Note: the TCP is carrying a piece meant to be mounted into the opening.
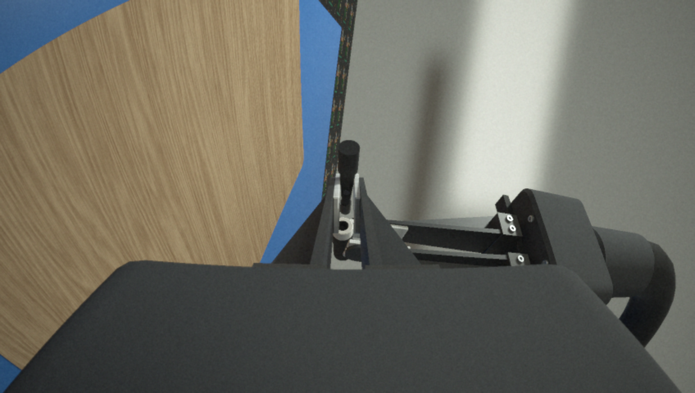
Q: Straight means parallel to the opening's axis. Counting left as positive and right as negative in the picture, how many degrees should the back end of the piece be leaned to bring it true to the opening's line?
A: 1.9°
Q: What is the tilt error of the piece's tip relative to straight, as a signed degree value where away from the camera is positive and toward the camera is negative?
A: +2.0°
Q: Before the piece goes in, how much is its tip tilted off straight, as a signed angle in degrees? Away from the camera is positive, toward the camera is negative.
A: +2.0°
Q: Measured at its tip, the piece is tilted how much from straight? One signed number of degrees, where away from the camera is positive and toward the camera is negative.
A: +2.0°
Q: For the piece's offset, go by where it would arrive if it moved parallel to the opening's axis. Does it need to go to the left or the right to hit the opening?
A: left
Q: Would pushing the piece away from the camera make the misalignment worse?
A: Yes
